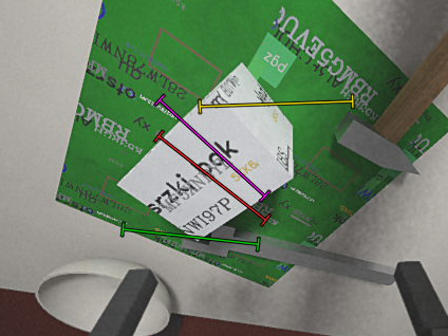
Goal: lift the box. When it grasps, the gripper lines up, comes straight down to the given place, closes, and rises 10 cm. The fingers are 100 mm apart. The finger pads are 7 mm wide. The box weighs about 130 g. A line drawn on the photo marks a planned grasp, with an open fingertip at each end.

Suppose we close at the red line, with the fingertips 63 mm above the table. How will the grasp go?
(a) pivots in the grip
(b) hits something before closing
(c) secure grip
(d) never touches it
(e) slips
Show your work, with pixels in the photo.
Open fingertips: [158, 136] and [265, 220]
Way in: clear.
The fingers overlap it by 26 mm from their tips.
Width at the pads: 64 mm
Once gripped, the pads press on it head-on.
Weight: about 130 g
Center of mass: [220, 150], 12 mm horizontally from the middle of where it's gripped
The pads can hold that.
Answer: c
